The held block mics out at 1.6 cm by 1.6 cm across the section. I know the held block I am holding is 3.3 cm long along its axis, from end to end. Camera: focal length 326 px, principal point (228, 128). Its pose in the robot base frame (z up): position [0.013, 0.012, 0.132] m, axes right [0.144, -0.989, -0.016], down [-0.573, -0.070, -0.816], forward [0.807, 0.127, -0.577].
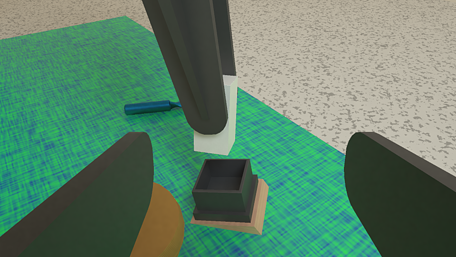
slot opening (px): (221, 174)
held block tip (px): (215, 145)
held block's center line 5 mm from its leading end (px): (215, 136)
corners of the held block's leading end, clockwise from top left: (203, 136), (234, 140), (227, 155), (193, 151)
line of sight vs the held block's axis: 63°
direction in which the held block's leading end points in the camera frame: [-0.03, 0.92, 0.40]
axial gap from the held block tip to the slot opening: 15 mm
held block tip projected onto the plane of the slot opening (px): (221, 169)

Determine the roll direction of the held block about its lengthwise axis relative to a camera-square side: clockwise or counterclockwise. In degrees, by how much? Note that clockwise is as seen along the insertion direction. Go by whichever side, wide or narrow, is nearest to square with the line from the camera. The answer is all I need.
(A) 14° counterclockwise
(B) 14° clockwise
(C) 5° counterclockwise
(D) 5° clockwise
B

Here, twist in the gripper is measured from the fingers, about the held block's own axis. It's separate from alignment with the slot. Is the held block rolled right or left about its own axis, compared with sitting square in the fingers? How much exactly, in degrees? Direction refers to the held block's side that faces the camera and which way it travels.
left, 1°

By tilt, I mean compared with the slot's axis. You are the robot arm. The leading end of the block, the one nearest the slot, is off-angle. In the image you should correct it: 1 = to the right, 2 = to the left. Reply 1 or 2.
1

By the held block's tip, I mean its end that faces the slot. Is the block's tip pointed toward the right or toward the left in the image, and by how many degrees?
Toward the left, 14°

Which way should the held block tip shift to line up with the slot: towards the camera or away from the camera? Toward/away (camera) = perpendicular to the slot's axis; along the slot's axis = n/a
towards

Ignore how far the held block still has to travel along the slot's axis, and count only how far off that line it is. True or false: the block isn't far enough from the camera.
False

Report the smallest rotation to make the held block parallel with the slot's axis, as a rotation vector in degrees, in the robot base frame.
[-10, -11, 2]

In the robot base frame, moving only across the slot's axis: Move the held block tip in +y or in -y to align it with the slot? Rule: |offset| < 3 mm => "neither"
neither

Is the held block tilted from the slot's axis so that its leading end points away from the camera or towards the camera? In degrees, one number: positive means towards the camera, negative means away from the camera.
8

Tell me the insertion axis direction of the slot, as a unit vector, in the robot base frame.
[-0.01, -0.17, -0.99]

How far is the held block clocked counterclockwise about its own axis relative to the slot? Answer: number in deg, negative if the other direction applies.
0

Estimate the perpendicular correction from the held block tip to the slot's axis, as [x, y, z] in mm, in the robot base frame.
[-3.8, -0.9, 0.2]
